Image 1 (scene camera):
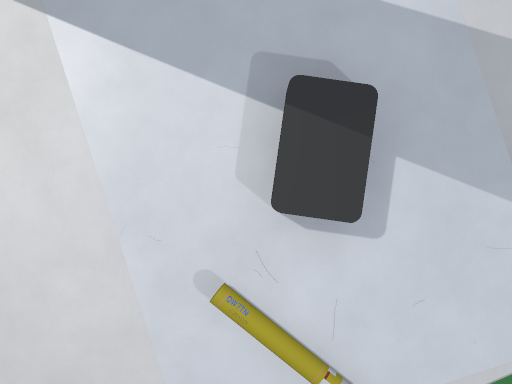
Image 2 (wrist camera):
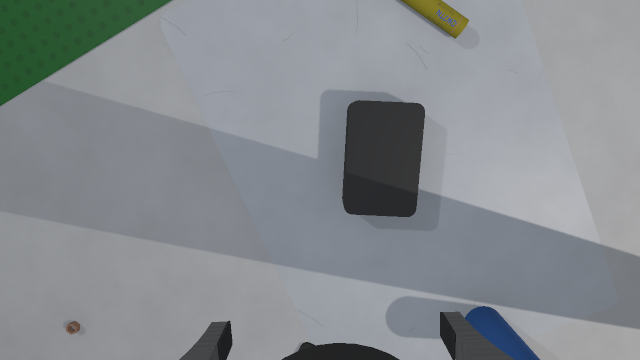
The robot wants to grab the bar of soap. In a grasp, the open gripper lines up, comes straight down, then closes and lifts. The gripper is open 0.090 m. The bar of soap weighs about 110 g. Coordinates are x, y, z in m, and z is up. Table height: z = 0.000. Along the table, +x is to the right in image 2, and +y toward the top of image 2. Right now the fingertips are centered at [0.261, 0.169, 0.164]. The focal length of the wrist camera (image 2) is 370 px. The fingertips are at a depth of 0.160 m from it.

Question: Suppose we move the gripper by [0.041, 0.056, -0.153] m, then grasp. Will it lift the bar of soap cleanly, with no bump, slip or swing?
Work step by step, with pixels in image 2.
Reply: Open fingertips: [325, 163] and [435, 157]
Their height above the table: 0.011 m
Way in: clear.
The fingers overlap it by 0.015 m from their tips.
Width at the pads: 0.058 m
Once gripped, the pads press on it about 5° from head-on.
Weight: about 110 g
Center of mass: [381, 158], 0.002 m horizontally from the middle of where it's gripped
The pads can hold that.
Answer: Yes
